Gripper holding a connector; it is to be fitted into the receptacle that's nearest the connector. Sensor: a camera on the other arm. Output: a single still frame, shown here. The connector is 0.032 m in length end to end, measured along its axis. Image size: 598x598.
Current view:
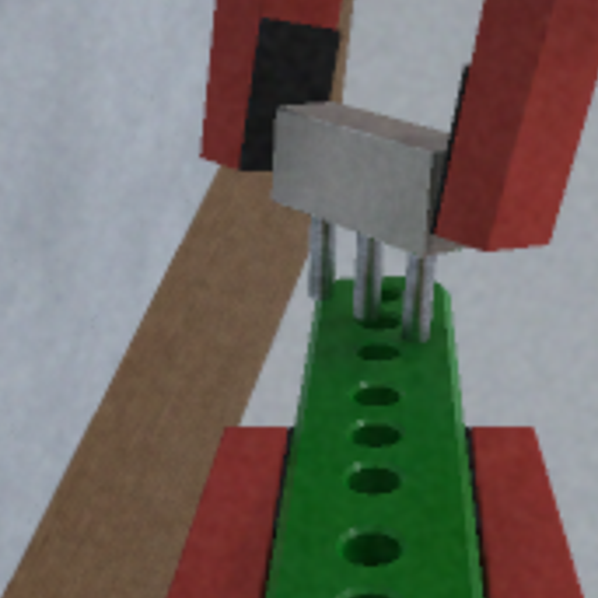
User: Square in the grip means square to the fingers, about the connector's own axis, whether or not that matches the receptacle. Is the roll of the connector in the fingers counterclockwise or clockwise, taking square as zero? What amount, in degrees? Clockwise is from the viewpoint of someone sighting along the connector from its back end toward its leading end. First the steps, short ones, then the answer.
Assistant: Across its leading end, its midline runs from (356, 318) to (375, 313)
Square in the fingers, that would run from (358, 318) to (373, 312)
So it's rolled about 9° clockwise
So: clockwise, 9 degrees
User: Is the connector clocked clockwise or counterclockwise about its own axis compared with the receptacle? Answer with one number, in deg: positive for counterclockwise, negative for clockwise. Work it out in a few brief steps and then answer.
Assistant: Across its leading end, its midline runs from (356, 318) to (375, 313)
Matched to the receptacle, that would run from (353, 314) to (378, 316)
So it's rolled about 44° counterclockwise
So: 44
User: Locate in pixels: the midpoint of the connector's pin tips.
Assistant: (366, 315)
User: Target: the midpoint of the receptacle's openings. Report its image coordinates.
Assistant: (379, 319)
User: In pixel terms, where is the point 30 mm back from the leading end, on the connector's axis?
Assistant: (377, 140)
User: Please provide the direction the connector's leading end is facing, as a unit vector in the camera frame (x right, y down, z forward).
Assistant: [-0.07, 0.90, 0.42]
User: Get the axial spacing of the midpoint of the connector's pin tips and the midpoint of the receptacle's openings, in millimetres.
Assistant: 0.8 mm
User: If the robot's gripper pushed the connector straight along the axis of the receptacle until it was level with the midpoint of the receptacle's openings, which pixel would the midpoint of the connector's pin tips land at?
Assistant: (366, 319)
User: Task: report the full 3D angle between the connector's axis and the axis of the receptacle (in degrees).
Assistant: 5 degrees
